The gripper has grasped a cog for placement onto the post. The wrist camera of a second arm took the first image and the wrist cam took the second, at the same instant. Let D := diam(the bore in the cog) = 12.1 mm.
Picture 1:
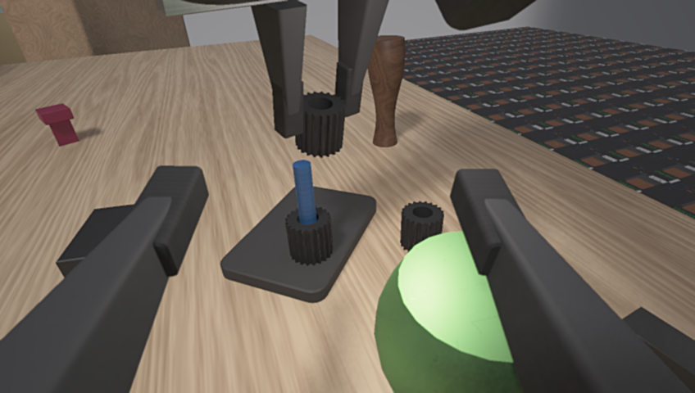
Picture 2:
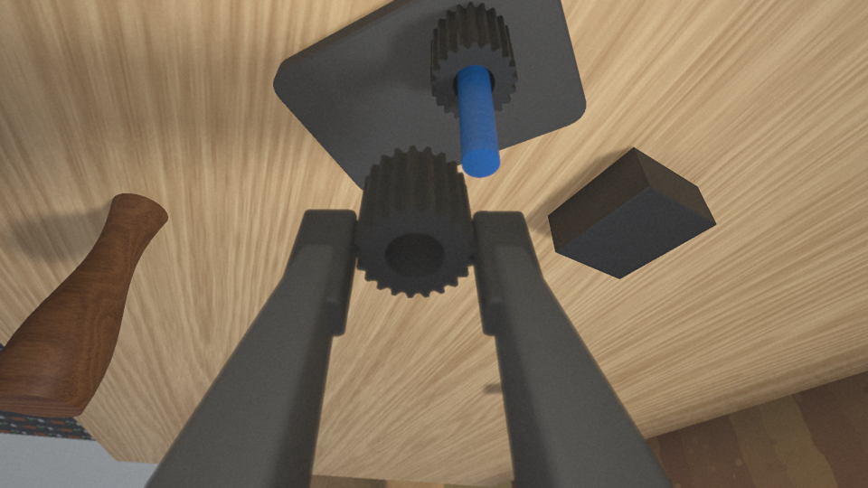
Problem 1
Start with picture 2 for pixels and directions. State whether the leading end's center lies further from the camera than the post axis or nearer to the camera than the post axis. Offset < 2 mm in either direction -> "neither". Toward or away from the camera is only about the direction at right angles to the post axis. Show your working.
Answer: Picture 2: leading end at x=415, y=191, post at x=480, y=163
Picture 1: leading end at x=319, y=143, post at x=301, y=163
Let g be the gap along the axis, d the offset away from picture 2's camera, and s the offset to the right in picture 2
s ≈ -15.8 mm
In picture 2 it looks 4.9 mm out along the axis: 0.68 g + 0.73 d + 0.08 s = 4.9
In picture 1 it looks 9.5 mm out along the axis: 0.9 g + 0.36 d - 0.25 s = 9.5
Solving: g = 4.4 mm, d = 4.3 mm
Final answer: Further
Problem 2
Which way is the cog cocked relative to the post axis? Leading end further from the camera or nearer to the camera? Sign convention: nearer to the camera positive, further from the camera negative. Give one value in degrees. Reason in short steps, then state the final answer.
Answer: Leading end at x=415, y=191
20 mm back along its center line: x=415, y=245
If it were straight, that would be at x=412, y=259
The difference has a component of 12.2 px nearer to the camera
At about 2.83 px/mm, that's 12.2 / 2.83 = 4.3 mm
Its back end leans asin(4.3 / 20) = 12° that way, so its leading end points further from the camera
Final answer: -12
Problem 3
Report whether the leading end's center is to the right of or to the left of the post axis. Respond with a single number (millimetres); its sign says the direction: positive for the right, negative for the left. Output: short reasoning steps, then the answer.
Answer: Leading end at x=415, y=191, post at x=480, y=163
Gap along the axis ≈ 4.2 mm
Pushed straight on, it lands at x=416, y=179
Its miss has a component of 65.2 px to the left
Scale that way ≈ 4.12 px/mm
Offset = 65.2 / 4.12 = 15.8 mm
Final answer: -15.8
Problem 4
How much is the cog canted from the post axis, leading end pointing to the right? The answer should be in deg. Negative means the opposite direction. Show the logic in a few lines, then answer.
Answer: Leading end at x=415, y=191
20 mm back along its center line: x=415, y=245
If it were straight, that would be at x=412, y=259
The difference has a component of 4.1 px to the right
At about 4.75 px/mm, that's 4.1 / 4.75 = 0.9 mm
Its back end leans asin(0.9 / 20) = 3° that way, so its leading end points to the left
Final answer: -3
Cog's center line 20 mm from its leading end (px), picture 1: x=320, y=109
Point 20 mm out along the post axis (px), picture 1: x=297, y=125
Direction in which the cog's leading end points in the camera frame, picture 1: [-0.08, 0.74, 0.67]
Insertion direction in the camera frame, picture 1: [0.04, 0.85, 0.52]
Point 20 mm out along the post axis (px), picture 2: x=486, y=228
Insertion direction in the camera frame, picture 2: [0.00, -0.80, 0.61]
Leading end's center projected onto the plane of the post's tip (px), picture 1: x=319, y=151
